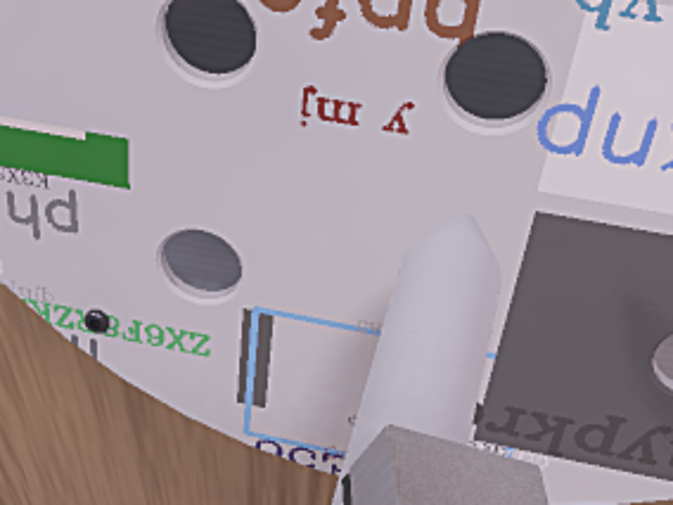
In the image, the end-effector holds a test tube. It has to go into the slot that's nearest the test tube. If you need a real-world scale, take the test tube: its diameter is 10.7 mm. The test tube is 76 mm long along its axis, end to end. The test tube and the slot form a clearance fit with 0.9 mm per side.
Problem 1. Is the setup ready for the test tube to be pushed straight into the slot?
Yes. It's lined up and straight, so guide it straight in.
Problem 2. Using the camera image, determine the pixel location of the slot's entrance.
[493, 84]
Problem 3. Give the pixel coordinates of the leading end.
[463, 222]
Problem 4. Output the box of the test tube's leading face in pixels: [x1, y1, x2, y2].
[451, 211, 475, 232]
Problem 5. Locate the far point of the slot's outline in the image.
[482, 129]
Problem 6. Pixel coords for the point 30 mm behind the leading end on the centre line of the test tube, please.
[417, 408]
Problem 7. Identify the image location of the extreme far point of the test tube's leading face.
[460, 232]
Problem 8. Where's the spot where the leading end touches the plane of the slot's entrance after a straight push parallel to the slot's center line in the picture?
[497, 82]
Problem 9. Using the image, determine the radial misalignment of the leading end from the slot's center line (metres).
0.001 m
